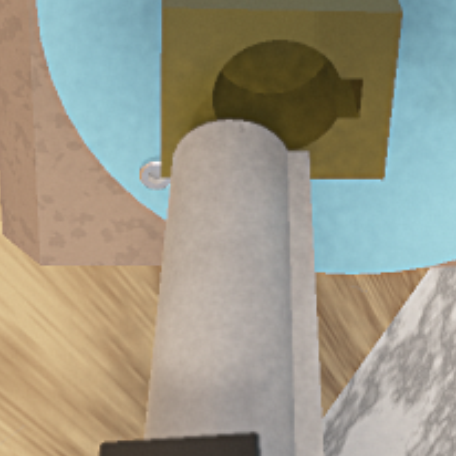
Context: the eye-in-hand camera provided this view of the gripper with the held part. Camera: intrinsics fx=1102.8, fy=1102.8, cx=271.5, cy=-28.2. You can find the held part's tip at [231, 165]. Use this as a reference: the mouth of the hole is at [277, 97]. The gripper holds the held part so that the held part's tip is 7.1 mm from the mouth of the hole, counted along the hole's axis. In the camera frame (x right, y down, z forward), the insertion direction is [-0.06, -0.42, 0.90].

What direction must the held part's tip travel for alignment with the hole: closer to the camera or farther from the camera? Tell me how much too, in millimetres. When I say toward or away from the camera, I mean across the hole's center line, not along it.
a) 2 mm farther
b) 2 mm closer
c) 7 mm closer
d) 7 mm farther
c
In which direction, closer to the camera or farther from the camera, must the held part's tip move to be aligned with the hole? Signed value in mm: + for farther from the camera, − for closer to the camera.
-7
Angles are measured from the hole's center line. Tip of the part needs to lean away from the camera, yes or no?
Yes
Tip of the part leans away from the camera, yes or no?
No
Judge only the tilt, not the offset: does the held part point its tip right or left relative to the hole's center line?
right
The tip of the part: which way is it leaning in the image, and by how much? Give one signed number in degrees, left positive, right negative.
-3°
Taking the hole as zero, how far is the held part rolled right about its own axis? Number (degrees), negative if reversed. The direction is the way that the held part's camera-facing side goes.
-5
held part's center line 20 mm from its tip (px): [227, 265]
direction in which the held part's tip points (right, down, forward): [-0.01, -0.54, 0.84]
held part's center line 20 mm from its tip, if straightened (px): [235, 250]
